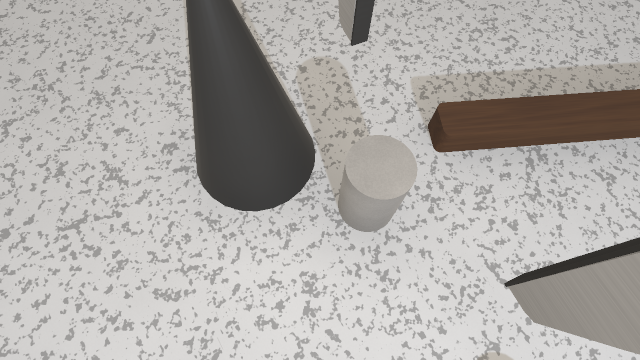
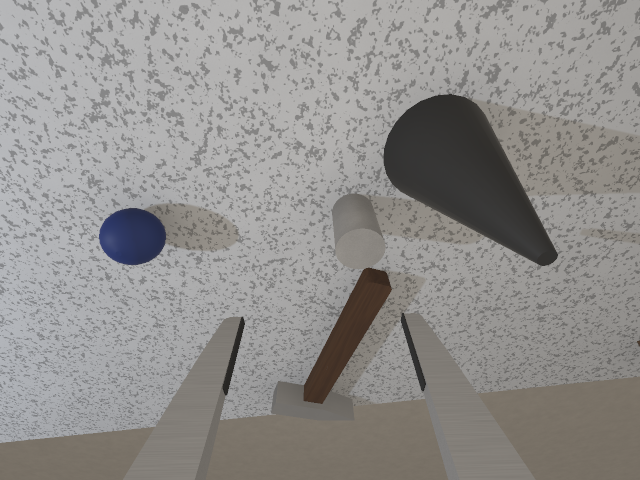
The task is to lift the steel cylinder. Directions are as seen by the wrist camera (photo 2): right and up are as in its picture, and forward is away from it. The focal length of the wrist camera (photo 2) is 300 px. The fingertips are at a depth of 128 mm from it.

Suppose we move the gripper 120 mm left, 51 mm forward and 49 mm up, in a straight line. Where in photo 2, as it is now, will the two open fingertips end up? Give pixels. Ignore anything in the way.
(64, 215) and (176, 213)

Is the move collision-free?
Yes
